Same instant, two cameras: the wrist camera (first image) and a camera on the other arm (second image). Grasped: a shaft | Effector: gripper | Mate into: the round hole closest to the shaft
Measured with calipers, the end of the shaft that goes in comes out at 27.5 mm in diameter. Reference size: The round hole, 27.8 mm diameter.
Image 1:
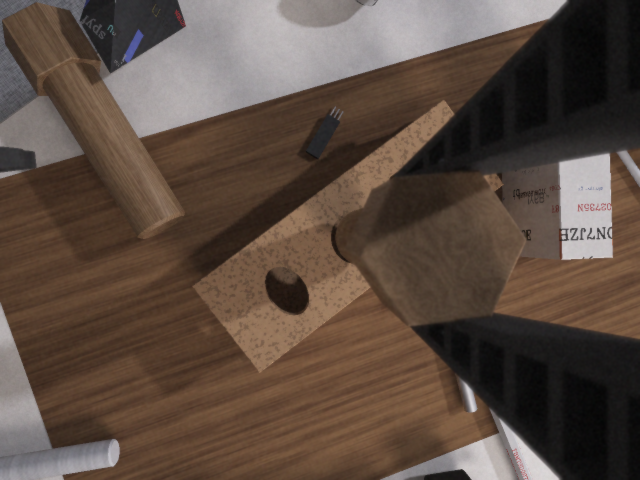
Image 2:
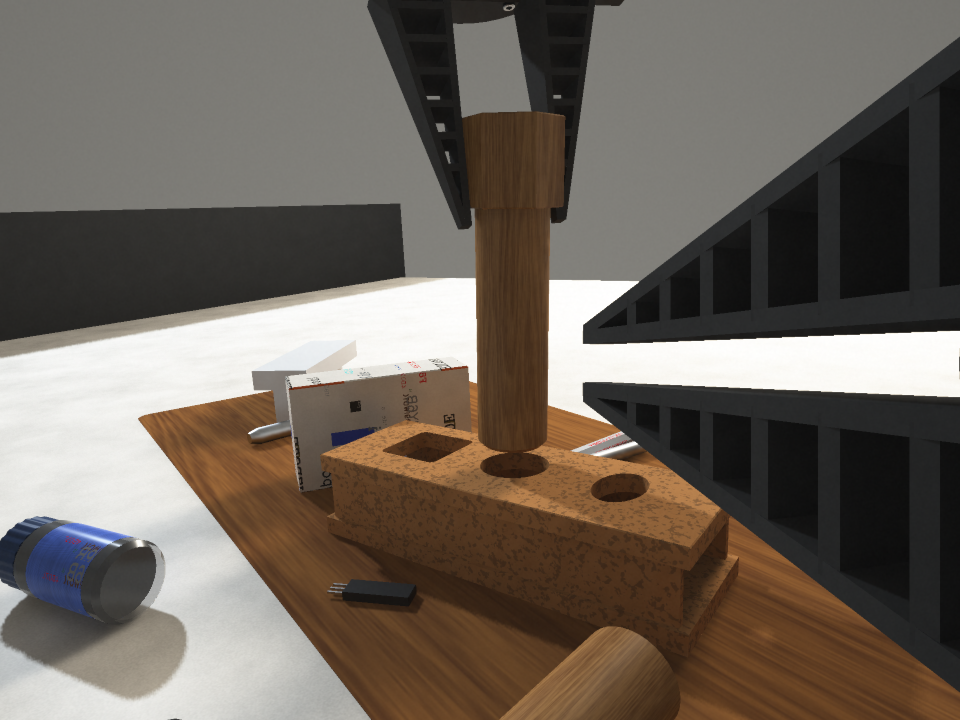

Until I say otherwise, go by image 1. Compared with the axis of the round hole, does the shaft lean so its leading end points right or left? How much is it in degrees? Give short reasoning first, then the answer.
Leading end at (363, 237)
50 mm back along its center line: (381, 239)
If it were straight, that would be at (387, 237)
The difference has a component of 6.1 px left
At about 2.58 px/mm, that's 6.1 / 2.58 = 2.4 mm
Its rear end leans asin(2.4 / 50) = 3° that way, so its leading end points right
=> 3° right
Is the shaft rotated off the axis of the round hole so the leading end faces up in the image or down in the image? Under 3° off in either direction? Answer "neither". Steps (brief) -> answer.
Leading end at (363, 237)
50 mm back along its center line: (381, 239)
If it were straight, that would be at (387, 237)
The difference has a component of 2.7 px down in the image
At about 2.64 px/mm, that's 2.7 / 2.64 = 1.0 mm
Its rear end leans asin(1.0 / 50) = 1° that way, so its leading end points up in the image
=> neither
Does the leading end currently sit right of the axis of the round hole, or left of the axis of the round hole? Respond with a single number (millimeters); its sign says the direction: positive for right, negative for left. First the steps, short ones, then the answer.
Leading end at (363, 237), round hole at (357, 237)
Gap along the axis ≈ 9.5 mm
Pushed straight in, it lands at (359, 237)
Its miss has a component of 1.9 px right
Scale that way ≈ 1.91 px/mm
Offset = 1.9 / 1.91 = 1.0 mm
=> +1.0
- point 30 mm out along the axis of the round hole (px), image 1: (369, 237)
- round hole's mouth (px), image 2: (514, 464)
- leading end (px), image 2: (512, 441)
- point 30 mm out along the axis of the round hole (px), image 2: (511, 392)
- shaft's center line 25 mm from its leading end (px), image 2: (512, 381)
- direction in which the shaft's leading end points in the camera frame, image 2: [0.01, 0.97, 0.25]
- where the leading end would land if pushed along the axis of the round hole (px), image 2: (513, 463)
